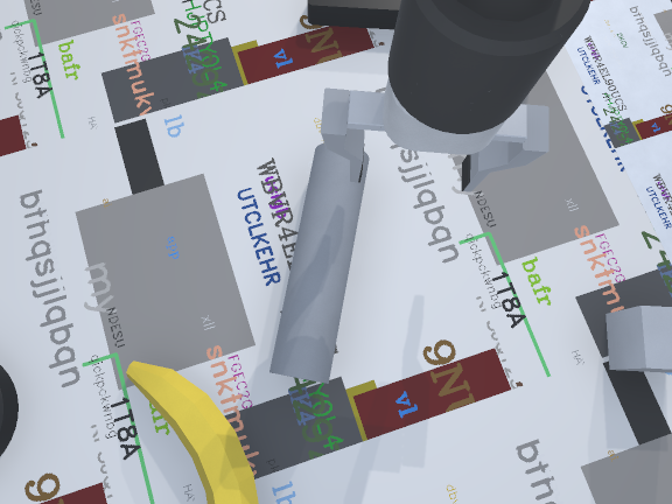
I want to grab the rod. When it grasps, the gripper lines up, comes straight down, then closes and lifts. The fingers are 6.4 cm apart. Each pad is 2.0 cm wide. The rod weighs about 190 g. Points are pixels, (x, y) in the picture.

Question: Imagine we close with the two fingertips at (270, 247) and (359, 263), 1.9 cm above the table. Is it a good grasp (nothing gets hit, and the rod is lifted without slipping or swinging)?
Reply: Yes
